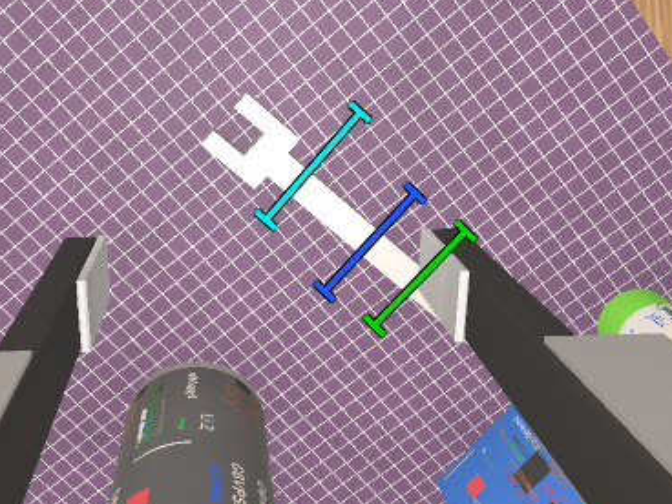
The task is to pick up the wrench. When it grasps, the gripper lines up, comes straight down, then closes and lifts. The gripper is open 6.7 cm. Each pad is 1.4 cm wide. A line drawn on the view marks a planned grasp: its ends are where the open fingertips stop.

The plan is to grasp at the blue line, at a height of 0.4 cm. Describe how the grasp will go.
It's held firmly, and lifts cleanly.
